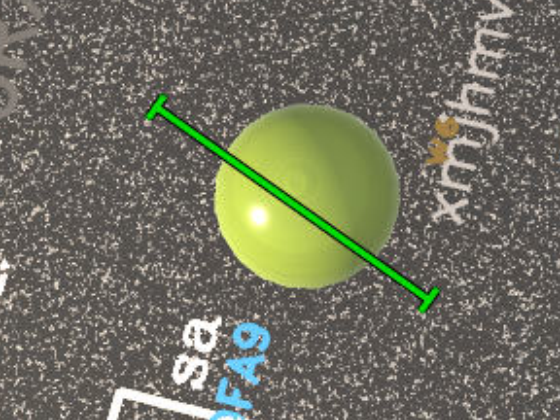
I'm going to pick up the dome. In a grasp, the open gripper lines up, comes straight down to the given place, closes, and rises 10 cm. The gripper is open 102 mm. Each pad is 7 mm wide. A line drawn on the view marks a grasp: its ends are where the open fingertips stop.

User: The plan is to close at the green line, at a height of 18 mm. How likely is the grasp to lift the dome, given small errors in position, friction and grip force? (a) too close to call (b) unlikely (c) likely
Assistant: b
